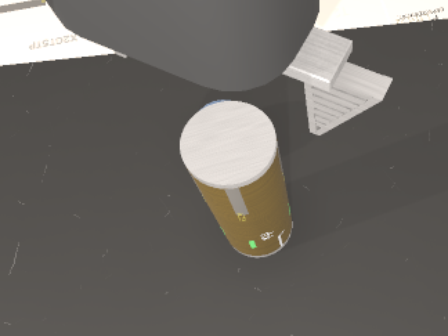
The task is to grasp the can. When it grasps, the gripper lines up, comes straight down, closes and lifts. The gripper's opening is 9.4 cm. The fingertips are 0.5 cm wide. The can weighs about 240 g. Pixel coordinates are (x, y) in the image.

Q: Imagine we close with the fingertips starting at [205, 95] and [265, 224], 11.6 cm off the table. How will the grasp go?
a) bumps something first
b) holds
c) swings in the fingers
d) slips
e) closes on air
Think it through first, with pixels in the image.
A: Way in: clear.
The fingers overlap it by 1.8 cm from their tips.
Width at the pads: 5.2 cm
Once gripped, the pads press on it head-on.
Weight: about 240 g
Center of mass: [246, 191], 0.2 cm horizontally from the middle of where it's gripped
The pads can hold that.
Answer: b
